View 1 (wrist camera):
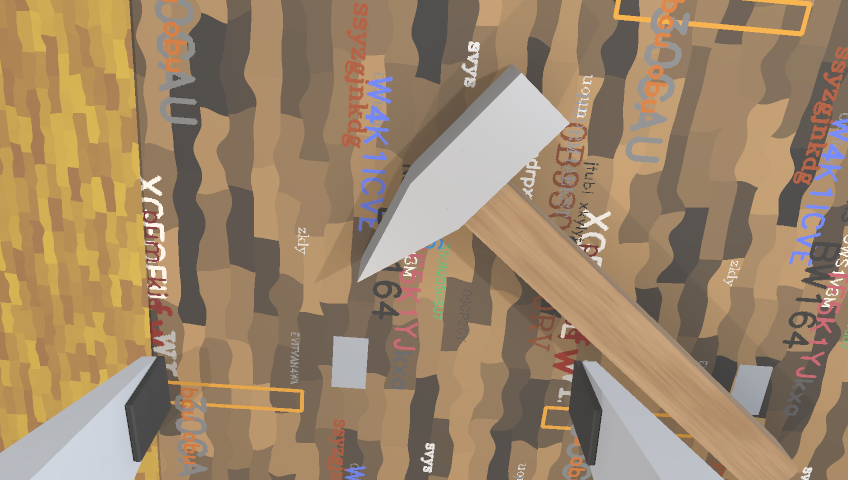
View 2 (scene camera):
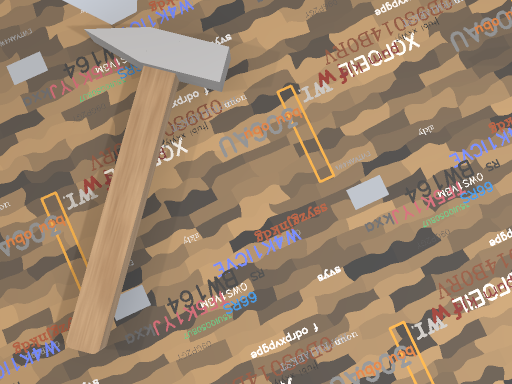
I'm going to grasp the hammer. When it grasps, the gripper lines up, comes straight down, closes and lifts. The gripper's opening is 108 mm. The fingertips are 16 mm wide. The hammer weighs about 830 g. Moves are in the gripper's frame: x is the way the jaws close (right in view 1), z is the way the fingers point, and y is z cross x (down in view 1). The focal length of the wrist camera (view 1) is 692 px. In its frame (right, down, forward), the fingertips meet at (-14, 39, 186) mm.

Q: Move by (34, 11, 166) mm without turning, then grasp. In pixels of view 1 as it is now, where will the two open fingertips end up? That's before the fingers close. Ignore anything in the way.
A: (349, 216) and (565, 219)

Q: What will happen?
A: A finger hits the hammer on the way in.

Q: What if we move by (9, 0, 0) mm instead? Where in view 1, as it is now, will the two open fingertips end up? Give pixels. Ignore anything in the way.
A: (202, 381) and (604, 386)

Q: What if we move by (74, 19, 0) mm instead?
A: (441, 443) and (823, 446)

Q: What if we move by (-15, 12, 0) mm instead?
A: (118, 418) and (512, 421)

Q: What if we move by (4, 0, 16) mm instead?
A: (199, 351) and (571, 355)

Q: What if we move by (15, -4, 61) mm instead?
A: (267, 274) and (577, 279)
